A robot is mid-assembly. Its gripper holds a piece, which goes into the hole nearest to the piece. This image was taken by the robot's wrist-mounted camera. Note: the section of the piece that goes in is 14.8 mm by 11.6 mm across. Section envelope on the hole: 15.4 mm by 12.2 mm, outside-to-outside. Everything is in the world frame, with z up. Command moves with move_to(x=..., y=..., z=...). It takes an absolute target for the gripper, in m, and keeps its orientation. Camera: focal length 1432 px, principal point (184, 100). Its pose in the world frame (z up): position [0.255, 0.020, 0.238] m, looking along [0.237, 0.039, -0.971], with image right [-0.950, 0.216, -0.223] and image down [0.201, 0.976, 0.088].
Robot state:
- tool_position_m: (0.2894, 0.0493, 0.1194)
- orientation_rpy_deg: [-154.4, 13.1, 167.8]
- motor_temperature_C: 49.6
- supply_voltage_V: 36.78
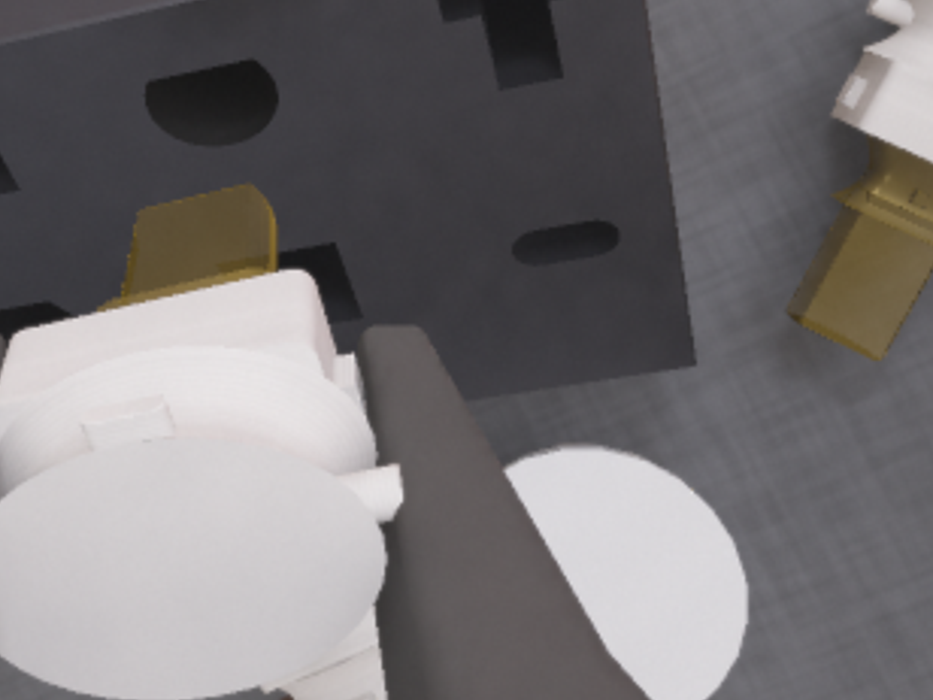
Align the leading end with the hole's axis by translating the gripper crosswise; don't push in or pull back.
move_to(x=0.2894, y=0.0491, z=0.1195)
